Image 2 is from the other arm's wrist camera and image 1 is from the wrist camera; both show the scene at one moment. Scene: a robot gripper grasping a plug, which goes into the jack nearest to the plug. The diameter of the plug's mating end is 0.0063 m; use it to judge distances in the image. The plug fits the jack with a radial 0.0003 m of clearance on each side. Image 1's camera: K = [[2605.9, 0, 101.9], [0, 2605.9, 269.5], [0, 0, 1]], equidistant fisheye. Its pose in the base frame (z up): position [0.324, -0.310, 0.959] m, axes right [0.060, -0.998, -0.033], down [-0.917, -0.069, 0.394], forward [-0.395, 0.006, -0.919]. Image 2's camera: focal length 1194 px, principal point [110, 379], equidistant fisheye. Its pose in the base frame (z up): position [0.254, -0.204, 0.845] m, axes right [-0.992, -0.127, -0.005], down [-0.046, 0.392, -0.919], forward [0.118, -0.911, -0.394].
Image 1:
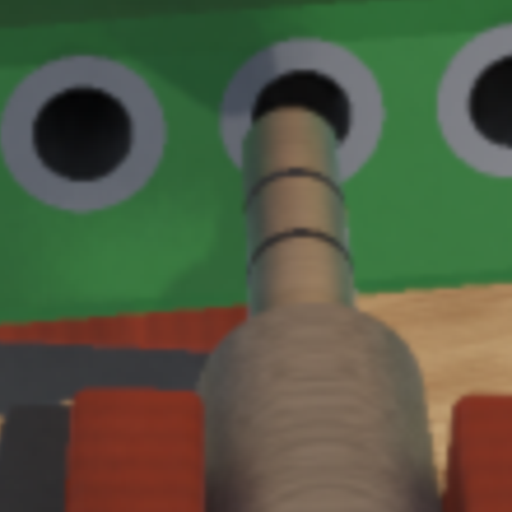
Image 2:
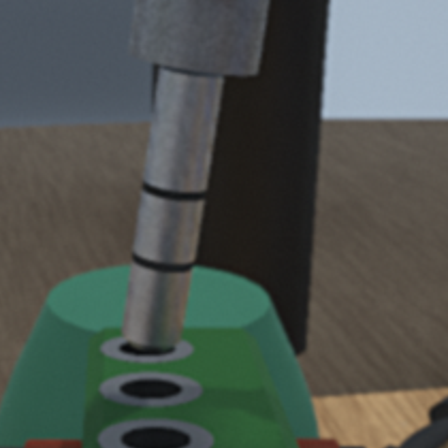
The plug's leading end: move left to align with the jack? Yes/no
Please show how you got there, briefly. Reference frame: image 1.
Tip at [289, 144], jack at [301, 117]
Gap along the axis ≈ 5.6 mm
Pushed straight in, it lands at [279, 115]
Its miss has a component of 20.5 px left
Scale that way ≈ 14.79 px/mm
Offset = 20.5 / 14.79 = 1.4 mm
=> no
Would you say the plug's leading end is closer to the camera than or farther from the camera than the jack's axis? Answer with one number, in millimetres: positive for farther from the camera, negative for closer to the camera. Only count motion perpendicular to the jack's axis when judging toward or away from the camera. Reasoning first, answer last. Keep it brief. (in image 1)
Image 1: tip at [289, 144], jack at [301, 117]
Image 2: tip at [150, 343], jack at [151, 389]
Let g be the gap along the axis, d the offset away from image 1's camera, and s the offset to the right in image 1
s ≈ -1.4 mm
In image 1 it looks 1.4 mm out along the axis: 0.36 g + 0.93 d + 0.01 s = 1.4
In image 2 it looks 4.8 mm out along the axis: 0.94 g + 0.1 d + 0.31 s = 4.8
Solving: g = 5.6 mm, d = -0.7 mm
=> -0.7
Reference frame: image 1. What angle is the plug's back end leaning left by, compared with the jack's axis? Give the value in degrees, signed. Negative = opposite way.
6
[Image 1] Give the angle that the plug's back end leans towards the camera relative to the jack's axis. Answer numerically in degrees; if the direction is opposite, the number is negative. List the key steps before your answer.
If it were straight, the plug would be seen about 21° from end-on
It's seen about 28° from end-on
Its back end leans 28 - 21 = 7° farther from the camera, so its tip points closer to the camera
=> -7
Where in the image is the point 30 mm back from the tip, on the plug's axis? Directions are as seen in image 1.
[310, 399]
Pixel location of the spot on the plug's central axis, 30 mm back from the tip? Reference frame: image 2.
[193, 62]
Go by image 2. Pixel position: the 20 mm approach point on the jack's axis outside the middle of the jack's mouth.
[152, 206]
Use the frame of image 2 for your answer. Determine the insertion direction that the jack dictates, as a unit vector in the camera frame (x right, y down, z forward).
[0.00, 0.95, 0.32]
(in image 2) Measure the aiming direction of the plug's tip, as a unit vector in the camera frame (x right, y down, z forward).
[-0.13, 0.91, 0.39]
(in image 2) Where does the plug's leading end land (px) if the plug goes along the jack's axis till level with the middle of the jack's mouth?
[149, 393]
